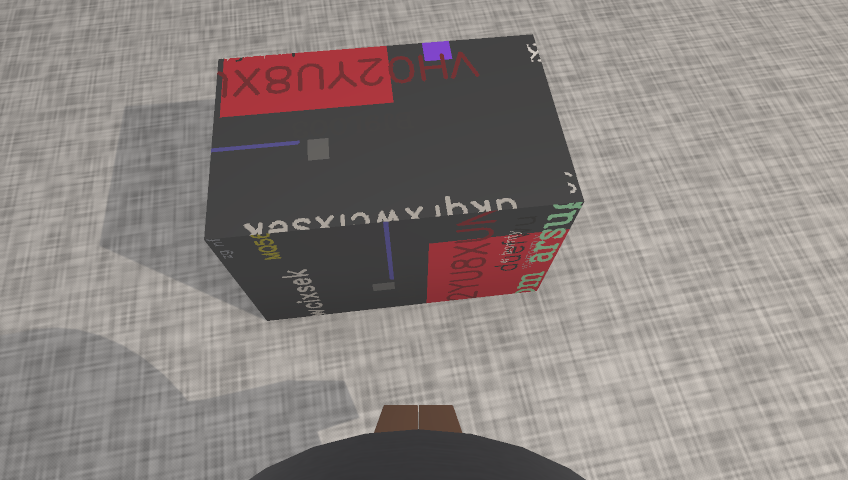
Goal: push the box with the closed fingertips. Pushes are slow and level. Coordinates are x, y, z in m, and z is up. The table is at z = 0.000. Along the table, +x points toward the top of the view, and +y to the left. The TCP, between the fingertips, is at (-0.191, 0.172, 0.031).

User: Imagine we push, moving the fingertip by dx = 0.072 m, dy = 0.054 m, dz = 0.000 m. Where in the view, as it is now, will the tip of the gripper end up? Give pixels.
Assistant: (242, 178)

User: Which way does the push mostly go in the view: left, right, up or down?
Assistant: up

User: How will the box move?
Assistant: It slides, and turns clockwise by about 35° (seen from above).

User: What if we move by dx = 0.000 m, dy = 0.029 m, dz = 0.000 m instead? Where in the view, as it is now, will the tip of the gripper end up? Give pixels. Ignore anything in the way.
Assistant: (298, 425)
